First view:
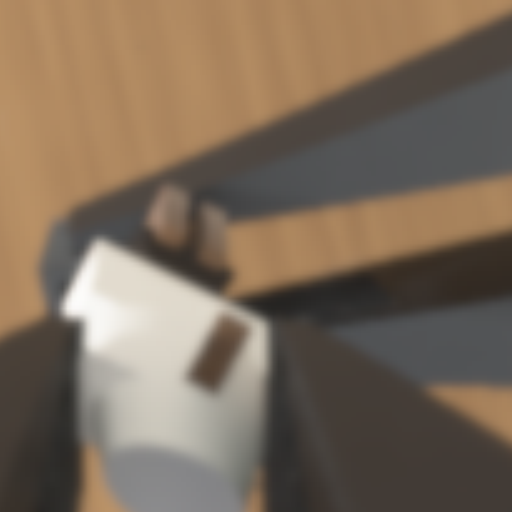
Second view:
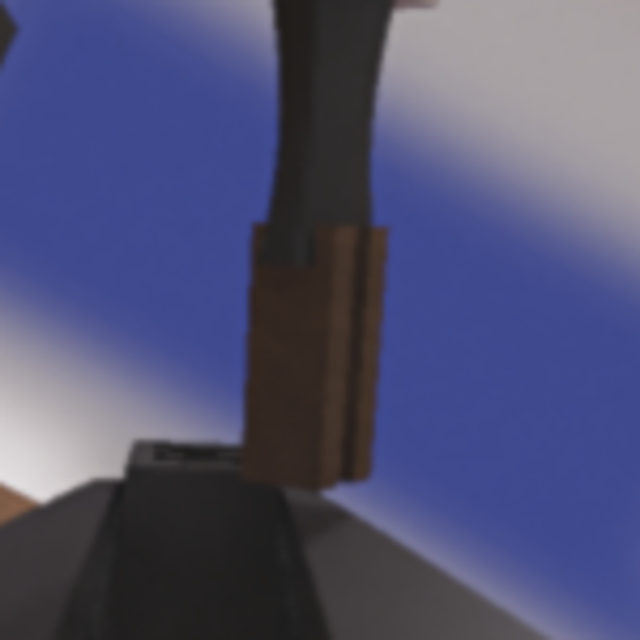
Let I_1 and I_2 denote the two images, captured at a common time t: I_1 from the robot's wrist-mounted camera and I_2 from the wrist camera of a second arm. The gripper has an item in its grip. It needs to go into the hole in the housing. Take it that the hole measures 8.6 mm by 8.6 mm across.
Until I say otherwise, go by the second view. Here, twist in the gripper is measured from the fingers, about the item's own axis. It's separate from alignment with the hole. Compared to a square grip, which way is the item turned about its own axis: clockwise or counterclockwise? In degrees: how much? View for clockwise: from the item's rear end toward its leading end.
clockwise, 26°
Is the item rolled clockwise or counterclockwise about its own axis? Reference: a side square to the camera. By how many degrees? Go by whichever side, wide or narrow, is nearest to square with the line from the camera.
clockwise, 33°
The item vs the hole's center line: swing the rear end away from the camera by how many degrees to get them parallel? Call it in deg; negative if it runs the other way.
-1
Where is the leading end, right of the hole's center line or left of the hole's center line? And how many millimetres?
right, 8.8 mm
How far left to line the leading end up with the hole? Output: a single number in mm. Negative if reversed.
8.8
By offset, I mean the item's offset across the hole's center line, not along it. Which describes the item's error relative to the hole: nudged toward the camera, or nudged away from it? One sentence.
It's nudged toward the camera.
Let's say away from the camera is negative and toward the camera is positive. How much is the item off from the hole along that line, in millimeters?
+10.5 mm
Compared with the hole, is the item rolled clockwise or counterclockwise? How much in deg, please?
clockwise, 38°
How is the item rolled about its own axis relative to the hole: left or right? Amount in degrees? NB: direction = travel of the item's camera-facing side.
left, 38°
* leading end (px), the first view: [180, 226]
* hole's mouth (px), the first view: [102, 312]
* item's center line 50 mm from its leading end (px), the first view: [177, 366]
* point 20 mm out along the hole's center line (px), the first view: [93, 366]
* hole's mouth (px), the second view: [202, 453]
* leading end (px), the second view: [306, 480]
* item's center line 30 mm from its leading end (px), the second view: [329, 80]
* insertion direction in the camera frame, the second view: [-0.04, 0.96, 0.29]
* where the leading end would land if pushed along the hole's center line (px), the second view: [306, 482]
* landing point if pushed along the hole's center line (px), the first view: [180, 226]
